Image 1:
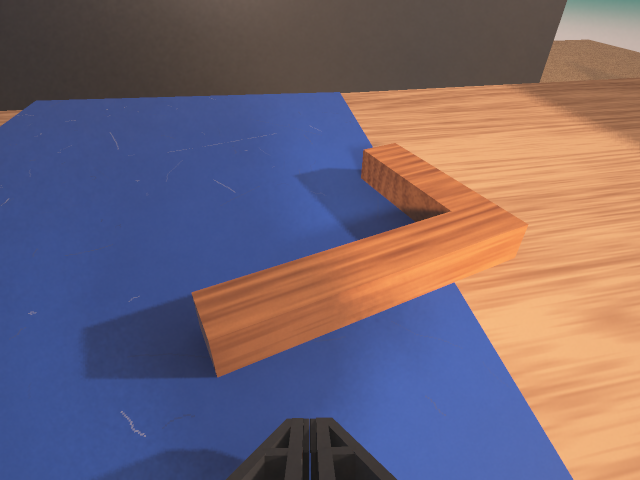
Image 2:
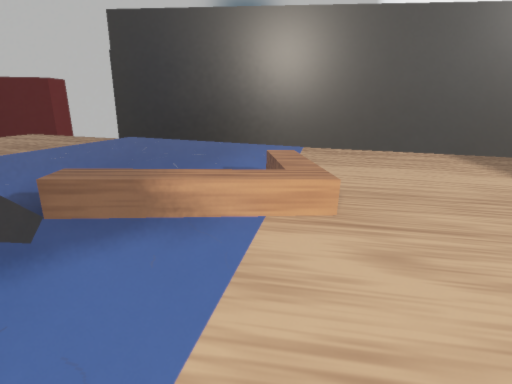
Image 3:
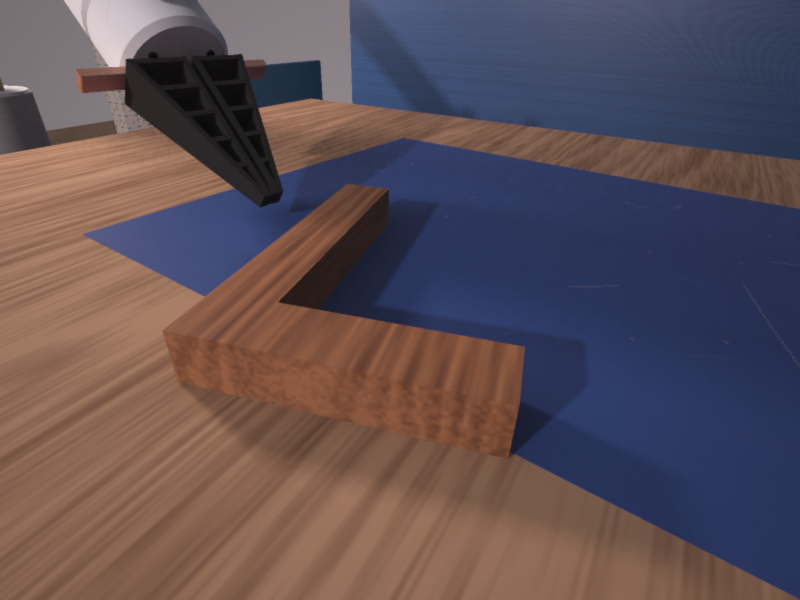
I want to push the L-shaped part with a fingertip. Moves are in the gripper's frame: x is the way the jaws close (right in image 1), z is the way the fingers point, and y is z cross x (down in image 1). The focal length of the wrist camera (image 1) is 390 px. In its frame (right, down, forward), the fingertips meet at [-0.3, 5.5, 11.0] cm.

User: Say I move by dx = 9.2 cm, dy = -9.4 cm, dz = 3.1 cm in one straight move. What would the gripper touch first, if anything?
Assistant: Nothing

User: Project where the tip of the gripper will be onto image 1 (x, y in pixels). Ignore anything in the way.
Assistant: [558, 134]

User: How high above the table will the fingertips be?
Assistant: 6.9 cm
